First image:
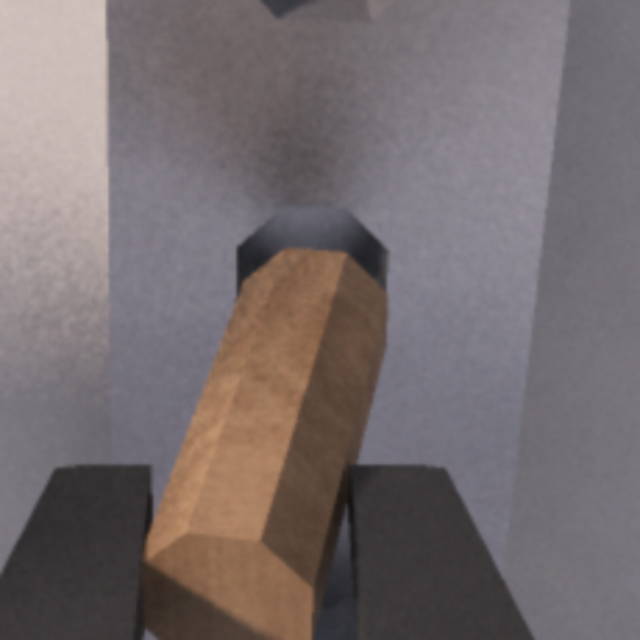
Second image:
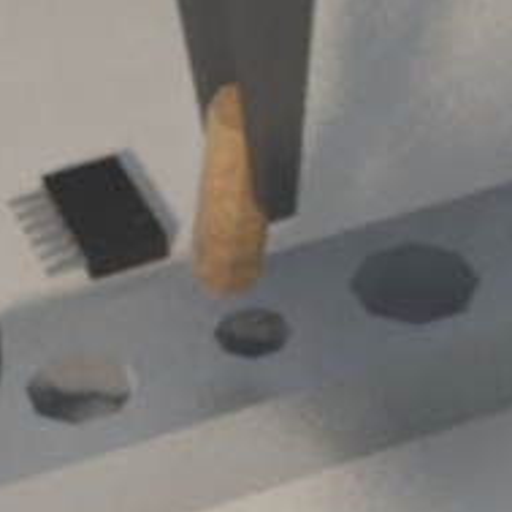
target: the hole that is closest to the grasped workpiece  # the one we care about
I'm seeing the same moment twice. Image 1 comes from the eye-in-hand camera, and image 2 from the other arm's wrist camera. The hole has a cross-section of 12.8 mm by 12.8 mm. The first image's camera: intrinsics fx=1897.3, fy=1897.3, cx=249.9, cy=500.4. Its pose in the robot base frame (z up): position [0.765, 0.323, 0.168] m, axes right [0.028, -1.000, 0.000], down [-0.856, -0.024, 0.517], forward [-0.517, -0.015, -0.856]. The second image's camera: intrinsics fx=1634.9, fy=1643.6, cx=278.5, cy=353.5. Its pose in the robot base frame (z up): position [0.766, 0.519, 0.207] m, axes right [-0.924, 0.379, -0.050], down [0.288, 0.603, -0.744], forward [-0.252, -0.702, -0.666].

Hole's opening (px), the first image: (311, 277)
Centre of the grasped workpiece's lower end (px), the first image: (315, 313)
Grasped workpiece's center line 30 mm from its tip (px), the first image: (239, 556)
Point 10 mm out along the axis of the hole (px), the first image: (315, 329)
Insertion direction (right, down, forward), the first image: [0.00, -0.52, 0.86]
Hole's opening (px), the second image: (252, 332)
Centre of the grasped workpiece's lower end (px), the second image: (224, 269)
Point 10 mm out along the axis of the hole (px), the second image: (249, 287)
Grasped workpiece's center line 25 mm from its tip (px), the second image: (241, 157)
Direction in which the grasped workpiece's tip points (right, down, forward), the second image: [-0.13, 0.65, 0.75]
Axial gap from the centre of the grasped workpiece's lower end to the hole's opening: 0.016 m
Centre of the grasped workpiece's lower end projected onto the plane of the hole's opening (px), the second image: (231, 340)
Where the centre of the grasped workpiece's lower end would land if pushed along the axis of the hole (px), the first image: (310, 232)
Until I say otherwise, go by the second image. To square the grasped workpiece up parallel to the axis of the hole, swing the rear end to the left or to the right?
Left
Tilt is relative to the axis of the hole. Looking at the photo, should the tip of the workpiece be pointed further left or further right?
It should be pointed further right.
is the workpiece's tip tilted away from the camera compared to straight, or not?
yes
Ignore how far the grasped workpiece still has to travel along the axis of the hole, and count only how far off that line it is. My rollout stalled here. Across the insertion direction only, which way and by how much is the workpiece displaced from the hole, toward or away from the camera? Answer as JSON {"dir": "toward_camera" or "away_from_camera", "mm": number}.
{"dir": "toward_camera", "mm": 2}
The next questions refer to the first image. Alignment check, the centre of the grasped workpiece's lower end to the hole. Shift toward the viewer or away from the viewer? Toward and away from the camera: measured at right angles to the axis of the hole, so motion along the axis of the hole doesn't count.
Away
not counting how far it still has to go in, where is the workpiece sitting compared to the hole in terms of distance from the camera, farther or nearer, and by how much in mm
nearer, 4 mm
